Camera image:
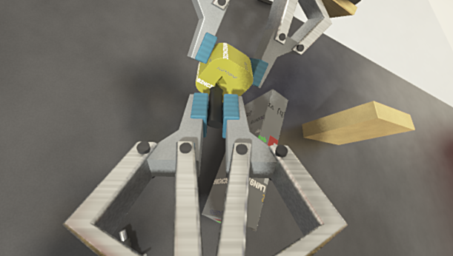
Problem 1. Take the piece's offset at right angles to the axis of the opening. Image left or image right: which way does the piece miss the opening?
Image left
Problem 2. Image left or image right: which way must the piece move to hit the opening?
Image right
